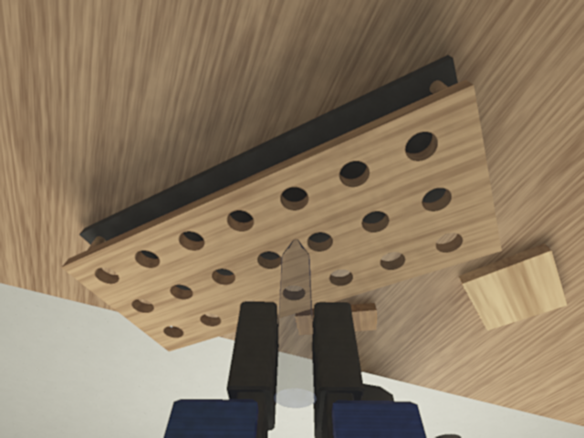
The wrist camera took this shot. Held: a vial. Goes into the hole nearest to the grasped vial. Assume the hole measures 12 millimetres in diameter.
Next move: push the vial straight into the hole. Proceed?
Yes. It's lined up and straight, so slide it straight in.
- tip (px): (295, 241)
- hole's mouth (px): (294, 198)
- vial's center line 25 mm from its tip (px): (295, 297)
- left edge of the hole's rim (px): (279, 198)
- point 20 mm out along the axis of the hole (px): (294, 229)
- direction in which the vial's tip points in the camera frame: [0.01, -0.60, 0.80]
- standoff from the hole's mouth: 27.2 mm
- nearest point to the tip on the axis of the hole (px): (293, 241)
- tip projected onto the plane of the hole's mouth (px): (296, 198)
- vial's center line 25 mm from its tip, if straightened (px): (295, 297)
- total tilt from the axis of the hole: 0°
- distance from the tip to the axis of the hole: 0.7 mm
